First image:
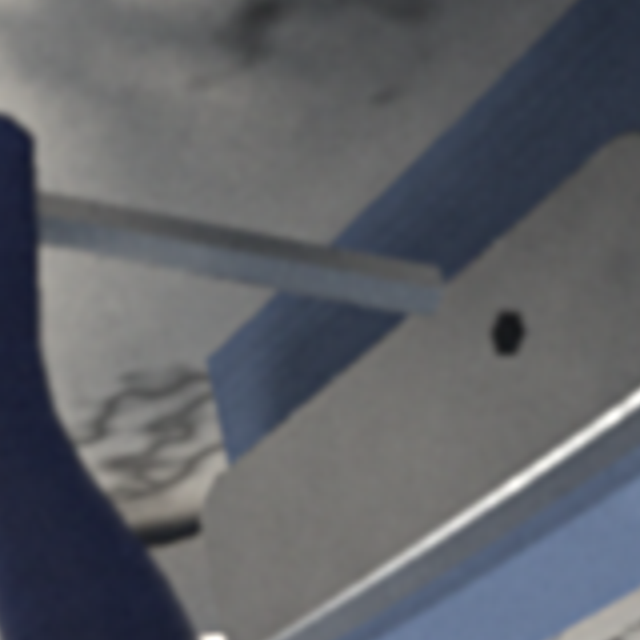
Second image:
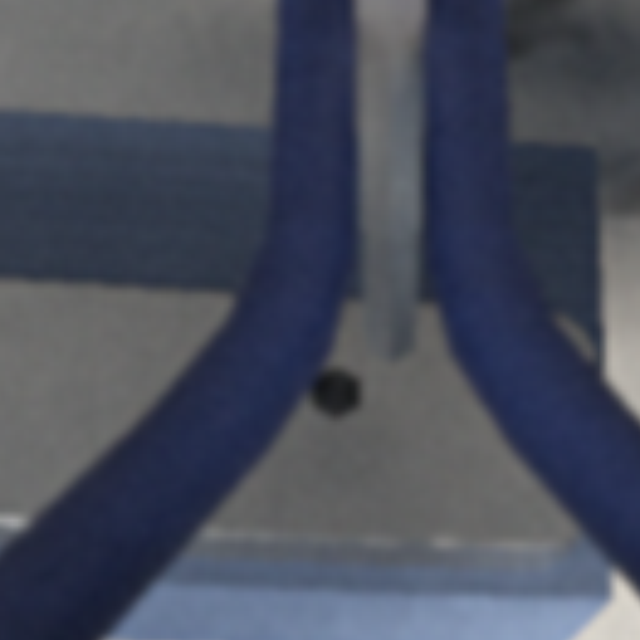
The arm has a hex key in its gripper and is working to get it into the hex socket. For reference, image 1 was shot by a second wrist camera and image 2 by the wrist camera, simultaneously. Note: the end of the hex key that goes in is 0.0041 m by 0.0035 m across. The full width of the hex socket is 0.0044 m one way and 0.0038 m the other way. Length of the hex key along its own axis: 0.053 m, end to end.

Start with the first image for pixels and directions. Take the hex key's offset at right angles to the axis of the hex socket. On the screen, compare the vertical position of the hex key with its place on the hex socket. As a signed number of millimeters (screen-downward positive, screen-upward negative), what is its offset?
-2.2 mm

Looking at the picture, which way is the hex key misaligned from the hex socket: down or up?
Up

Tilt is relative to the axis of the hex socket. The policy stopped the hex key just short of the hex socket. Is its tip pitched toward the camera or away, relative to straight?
Its tip is pitched toward the camera.

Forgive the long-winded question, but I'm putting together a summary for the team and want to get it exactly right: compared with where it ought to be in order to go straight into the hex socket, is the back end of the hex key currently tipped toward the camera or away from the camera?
Away

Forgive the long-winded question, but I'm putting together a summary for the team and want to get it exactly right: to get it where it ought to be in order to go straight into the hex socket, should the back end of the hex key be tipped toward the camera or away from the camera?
Toward

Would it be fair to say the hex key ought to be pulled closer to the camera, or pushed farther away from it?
pushed

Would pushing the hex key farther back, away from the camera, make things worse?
No

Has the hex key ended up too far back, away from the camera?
No
